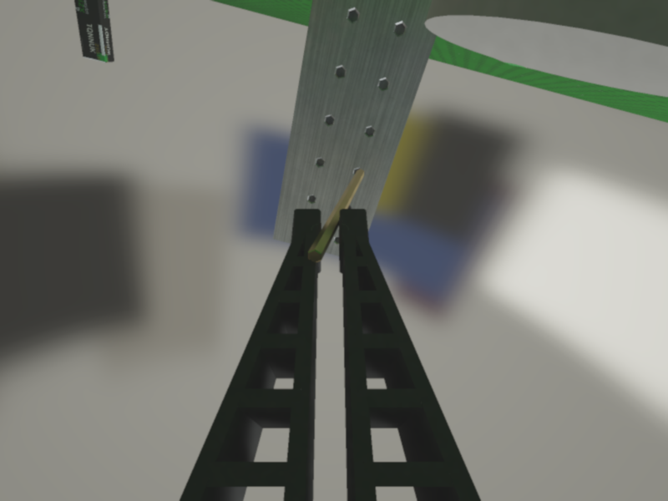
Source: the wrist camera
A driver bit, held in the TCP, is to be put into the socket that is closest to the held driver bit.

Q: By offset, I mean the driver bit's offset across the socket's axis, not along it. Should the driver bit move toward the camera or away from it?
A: away
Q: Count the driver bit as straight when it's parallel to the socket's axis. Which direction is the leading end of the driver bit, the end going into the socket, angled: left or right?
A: right
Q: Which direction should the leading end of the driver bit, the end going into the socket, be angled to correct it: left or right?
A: left
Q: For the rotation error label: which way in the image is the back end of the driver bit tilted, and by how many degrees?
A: Left, 7.2°
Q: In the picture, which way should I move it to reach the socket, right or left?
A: left
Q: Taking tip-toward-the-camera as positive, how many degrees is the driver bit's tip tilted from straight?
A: -1.8 degrees
